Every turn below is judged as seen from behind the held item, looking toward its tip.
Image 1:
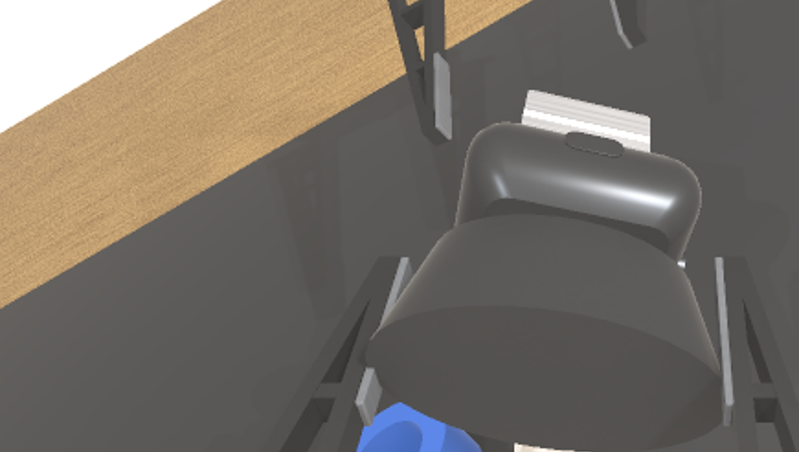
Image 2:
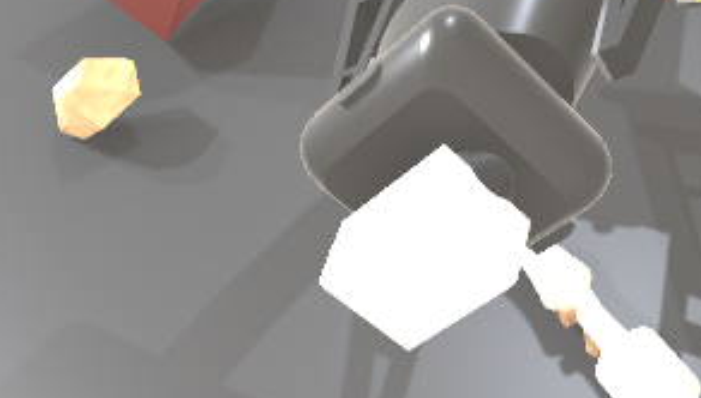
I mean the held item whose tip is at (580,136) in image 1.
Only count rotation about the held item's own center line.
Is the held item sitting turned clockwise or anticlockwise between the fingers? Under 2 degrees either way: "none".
Clockwise

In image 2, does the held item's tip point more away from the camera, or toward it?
Toward

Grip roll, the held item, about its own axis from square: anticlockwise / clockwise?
Clockwise
